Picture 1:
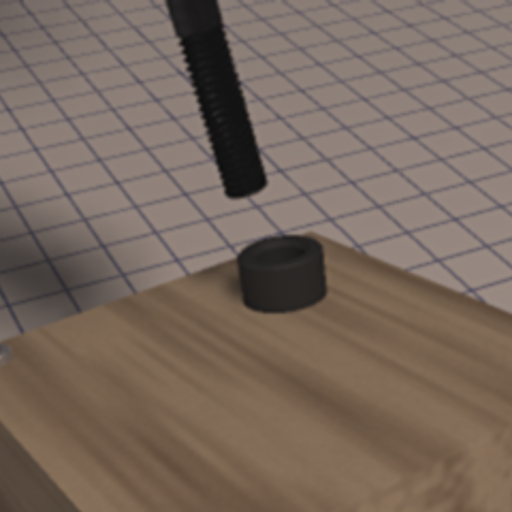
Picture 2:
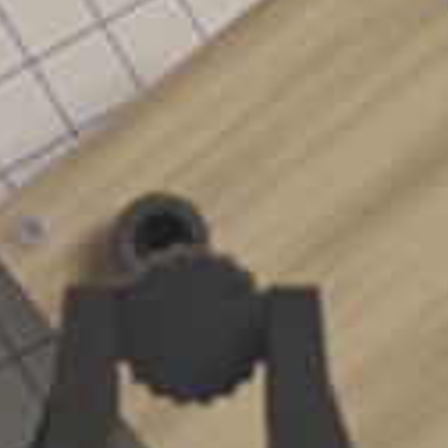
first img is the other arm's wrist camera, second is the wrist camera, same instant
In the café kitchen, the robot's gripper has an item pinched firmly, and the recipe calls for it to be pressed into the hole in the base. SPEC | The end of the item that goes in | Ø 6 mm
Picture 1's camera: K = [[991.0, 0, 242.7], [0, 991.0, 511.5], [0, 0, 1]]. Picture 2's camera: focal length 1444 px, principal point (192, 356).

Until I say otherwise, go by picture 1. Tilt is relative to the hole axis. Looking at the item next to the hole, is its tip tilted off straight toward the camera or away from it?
Its tip is tilted off away from the camera.

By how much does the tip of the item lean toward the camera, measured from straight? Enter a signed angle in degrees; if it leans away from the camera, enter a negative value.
-2°

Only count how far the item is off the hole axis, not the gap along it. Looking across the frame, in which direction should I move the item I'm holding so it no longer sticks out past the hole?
To the right.

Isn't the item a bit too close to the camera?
Yes

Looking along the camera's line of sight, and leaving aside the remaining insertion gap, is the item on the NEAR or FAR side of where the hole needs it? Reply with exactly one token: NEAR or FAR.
NEAR

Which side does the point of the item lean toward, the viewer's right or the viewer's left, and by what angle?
The viewer's right, 9°

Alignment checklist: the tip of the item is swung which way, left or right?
right
